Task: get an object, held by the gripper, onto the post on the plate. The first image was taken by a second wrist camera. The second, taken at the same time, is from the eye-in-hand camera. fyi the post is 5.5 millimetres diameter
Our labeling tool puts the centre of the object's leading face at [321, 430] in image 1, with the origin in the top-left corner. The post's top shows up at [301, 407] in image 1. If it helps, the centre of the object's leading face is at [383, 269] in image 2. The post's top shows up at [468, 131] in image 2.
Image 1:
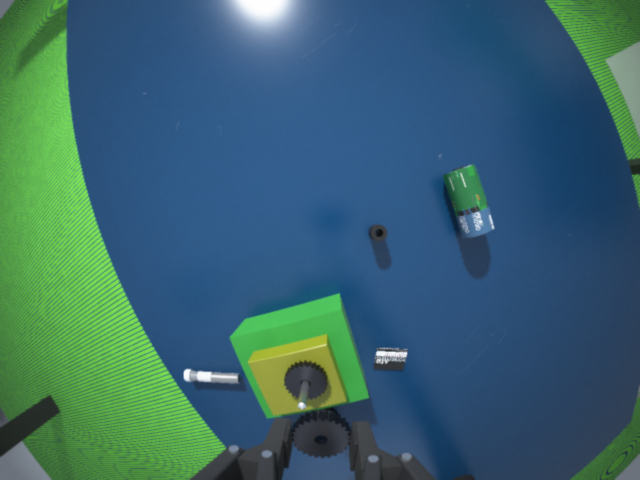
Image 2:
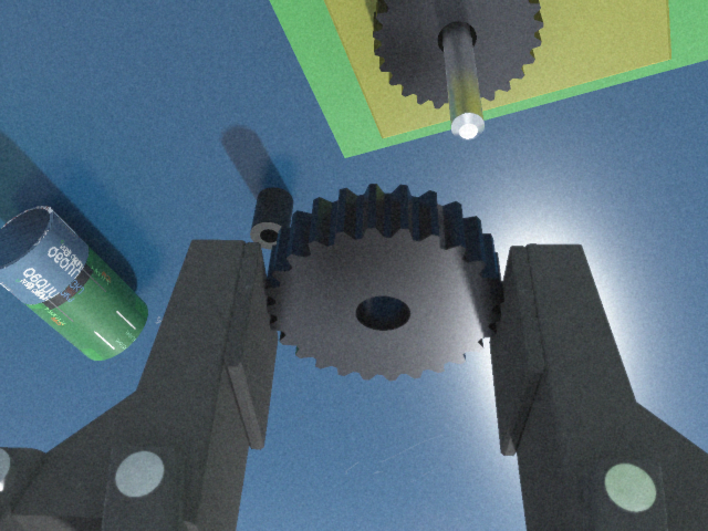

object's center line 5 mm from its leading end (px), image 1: [321, 436]
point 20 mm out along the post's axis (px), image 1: [298, 426]
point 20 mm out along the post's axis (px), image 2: [478, 214]
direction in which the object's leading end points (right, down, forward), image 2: [0.04, -0.73, 0.69]
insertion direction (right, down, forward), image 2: [0.04, -0.73, 0.69]
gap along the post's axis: 27.0 mm
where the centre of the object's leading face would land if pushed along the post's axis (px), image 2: [384, 152]
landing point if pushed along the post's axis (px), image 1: [323, 403]

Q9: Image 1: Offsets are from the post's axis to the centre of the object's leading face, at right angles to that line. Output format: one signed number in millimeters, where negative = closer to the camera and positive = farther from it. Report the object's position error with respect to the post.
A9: -5.3
